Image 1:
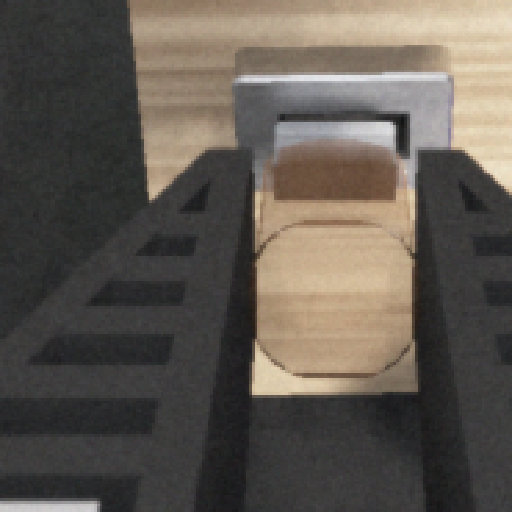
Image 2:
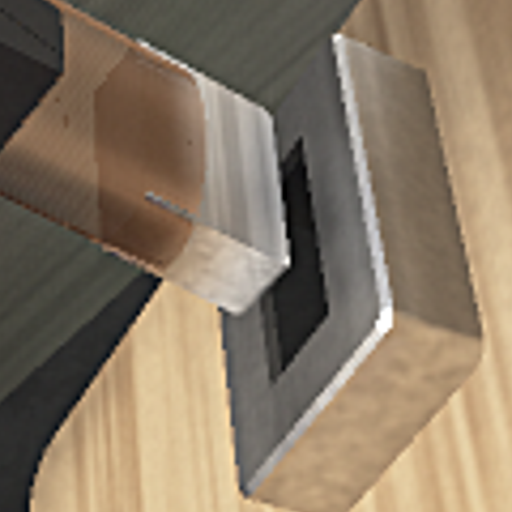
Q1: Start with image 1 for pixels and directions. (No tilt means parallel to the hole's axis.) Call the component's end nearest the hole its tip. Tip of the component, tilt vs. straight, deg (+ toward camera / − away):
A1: -7°
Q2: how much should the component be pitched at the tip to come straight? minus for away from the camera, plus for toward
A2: +7°
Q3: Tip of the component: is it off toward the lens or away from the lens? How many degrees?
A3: Away from the lens, 7°
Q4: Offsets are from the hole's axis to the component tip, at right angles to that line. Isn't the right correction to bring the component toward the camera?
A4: No
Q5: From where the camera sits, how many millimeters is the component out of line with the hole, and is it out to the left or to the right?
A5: 1 mm, to the left
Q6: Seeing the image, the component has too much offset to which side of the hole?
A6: The left
